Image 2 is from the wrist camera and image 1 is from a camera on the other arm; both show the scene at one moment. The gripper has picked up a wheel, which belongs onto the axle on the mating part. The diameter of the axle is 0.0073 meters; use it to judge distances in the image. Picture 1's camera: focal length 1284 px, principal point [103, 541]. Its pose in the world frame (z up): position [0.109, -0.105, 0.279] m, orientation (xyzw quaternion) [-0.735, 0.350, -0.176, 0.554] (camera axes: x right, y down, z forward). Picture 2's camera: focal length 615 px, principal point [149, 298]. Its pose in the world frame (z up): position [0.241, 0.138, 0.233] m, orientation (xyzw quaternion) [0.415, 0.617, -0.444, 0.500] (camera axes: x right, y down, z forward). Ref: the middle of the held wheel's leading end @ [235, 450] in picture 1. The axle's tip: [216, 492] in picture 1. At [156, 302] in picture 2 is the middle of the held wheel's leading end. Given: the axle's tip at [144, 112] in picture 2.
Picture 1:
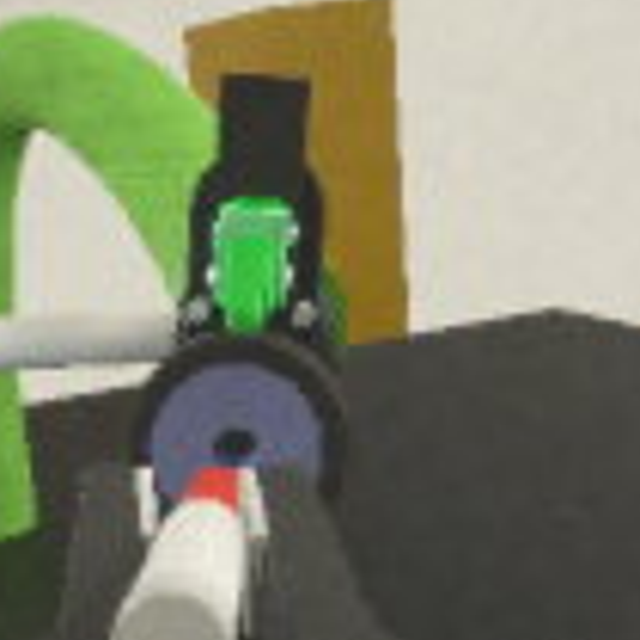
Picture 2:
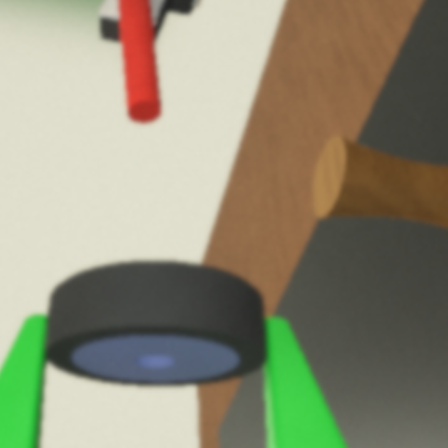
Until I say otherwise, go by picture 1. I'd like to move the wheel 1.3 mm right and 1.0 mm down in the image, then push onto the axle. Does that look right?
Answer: Not yet. That move goes the wrong way. Swing the wheel's back end 5 degrees down in the image, pivoting on its leading end. Shift the wheel 1.3 mm left and 1.0 mm down in the image. Then push it straight on.
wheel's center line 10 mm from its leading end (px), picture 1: [238, 438]
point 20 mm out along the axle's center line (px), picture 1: [222, 473]
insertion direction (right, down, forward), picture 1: [-0.13, 0.18, -0.97]
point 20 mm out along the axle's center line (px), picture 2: [152, 196]
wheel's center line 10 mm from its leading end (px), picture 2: [155, 356]
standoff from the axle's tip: 41.5 mm
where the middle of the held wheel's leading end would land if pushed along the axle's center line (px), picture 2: [139, 116]
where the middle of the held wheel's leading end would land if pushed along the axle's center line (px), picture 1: [226, 485]
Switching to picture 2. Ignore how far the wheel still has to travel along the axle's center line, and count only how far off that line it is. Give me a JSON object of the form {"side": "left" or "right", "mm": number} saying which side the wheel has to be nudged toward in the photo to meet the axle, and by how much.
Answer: {"side": "right", "mm": 1.1}
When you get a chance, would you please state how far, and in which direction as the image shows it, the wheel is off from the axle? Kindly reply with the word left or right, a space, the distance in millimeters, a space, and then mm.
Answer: left 1.1 mm
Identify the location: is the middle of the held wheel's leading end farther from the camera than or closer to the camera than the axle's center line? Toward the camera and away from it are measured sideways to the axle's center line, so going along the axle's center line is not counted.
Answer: farther
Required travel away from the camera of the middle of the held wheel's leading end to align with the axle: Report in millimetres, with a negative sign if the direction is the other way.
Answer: -1.2
